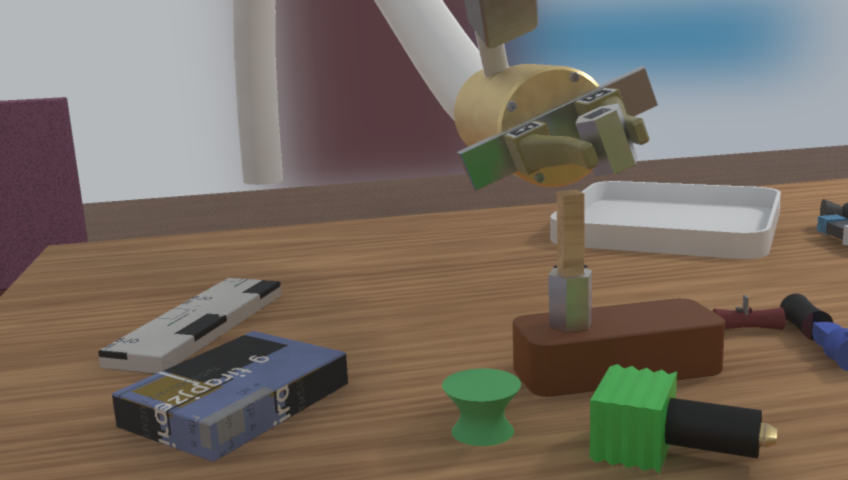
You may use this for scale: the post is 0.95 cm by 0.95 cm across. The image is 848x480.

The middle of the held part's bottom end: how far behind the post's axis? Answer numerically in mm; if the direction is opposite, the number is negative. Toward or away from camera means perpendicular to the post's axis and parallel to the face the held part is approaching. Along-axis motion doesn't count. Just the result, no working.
-2.1

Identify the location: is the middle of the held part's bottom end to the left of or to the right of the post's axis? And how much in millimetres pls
right, 19.2 mm

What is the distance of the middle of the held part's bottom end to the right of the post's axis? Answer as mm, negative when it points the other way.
19.2

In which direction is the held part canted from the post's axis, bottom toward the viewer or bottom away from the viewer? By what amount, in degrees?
away, 7°

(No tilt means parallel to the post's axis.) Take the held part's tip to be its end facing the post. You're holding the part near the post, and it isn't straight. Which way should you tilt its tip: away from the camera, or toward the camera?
toward

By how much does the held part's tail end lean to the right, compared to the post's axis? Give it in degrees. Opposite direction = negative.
-20
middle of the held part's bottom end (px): (616, 167)
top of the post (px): (570, 192)
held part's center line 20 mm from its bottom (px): (600, 123)
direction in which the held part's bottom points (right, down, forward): [0.39, 0.88, 0.28]
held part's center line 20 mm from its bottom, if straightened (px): (617, 119)
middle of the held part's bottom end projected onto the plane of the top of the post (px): (616, 193)
